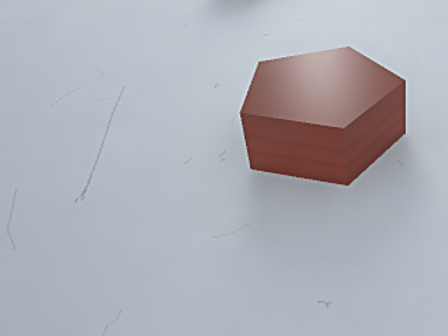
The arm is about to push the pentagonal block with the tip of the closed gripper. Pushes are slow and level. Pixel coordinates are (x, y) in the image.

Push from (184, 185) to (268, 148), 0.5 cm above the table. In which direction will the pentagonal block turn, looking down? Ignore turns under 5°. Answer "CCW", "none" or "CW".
none
